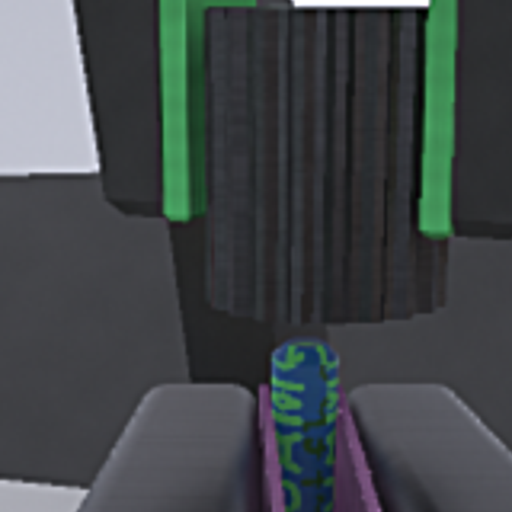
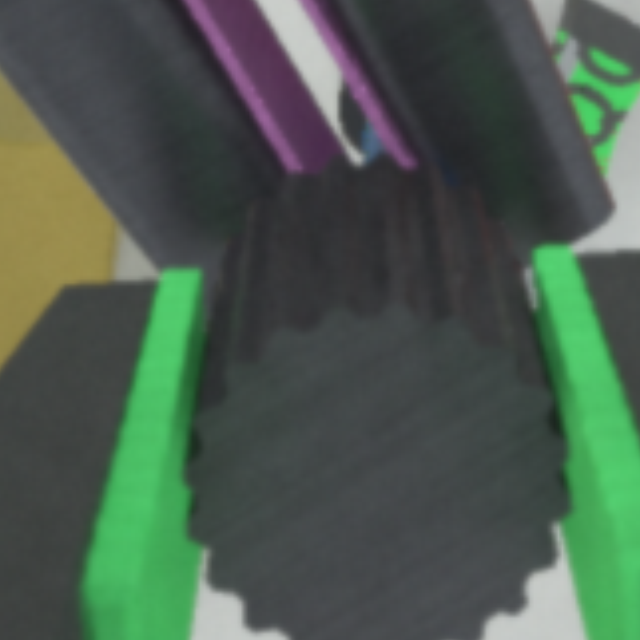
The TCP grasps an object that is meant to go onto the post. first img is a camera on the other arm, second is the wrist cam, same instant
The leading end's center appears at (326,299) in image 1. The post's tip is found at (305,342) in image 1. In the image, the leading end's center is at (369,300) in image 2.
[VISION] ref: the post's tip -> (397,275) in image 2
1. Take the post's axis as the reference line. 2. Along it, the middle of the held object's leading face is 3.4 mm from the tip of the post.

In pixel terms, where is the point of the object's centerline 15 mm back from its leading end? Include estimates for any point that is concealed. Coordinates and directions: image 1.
(329,86)

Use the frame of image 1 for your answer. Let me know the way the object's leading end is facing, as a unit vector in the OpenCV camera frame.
[0.01, 0.94, 0.34]

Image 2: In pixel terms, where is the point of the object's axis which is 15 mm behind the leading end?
(375,431)

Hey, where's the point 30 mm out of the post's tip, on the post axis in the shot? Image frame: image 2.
(396,542)

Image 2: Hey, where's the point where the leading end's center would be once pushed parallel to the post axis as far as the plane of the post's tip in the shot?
(370,278)

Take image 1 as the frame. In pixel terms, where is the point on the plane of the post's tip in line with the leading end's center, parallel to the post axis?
(325,344)

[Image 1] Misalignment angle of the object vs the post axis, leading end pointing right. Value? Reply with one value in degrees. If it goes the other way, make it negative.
1

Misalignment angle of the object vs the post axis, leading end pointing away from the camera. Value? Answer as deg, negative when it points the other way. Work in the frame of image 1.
-3

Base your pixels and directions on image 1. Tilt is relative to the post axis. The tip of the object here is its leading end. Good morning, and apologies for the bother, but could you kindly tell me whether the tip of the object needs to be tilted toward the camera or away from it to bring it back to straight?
Away

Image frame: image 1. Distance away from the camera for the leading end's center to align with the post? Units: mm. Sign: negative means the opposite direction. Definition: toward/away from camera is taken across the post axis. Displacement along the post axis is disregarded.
0.5

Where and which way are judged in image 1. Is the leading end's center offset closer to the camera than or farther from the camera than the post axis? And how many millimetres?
0.5 mm closer

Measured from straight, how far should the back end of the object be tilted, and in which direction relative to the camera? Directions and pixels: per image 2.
2°, toward the camera

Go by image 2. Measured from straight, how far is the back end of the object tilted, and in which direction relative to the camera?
2°, away from the camera

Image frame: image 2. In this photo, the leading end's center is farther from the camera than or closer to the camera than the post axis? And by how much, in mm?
0.2 mm farther
